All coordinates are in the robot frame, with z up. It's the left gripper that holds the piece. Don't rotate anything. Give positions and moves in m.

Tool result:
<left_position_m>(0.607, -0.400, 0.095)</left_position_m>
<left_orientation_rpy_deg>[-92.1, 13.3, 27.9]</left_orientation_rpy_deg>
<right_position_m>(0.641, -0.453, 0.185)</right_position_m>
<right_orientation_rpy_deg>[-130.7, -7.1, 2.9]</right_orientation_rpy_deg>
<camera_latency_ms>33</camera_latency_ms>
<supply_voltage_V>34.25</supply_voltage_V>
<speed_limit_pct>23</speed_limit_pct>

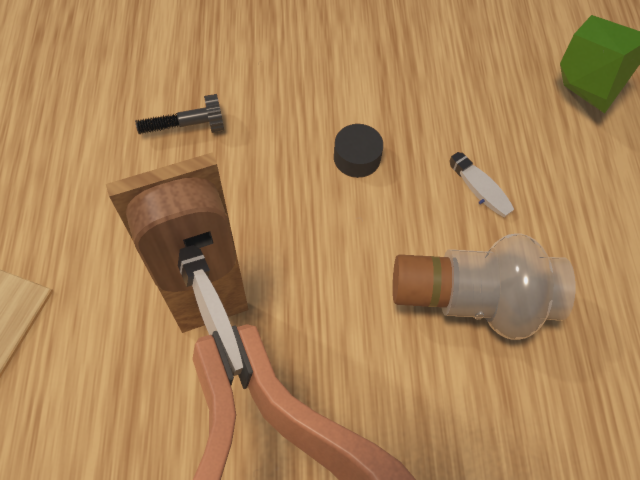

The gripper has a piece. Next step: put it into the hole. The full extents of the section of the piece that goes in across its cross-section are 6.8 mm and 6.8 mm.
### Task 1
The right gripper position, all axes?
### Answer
(0.641, -0.453, 0.185)
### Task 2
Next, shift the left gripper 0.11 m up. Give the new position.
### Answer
(0.607, -0.400, 0.205)
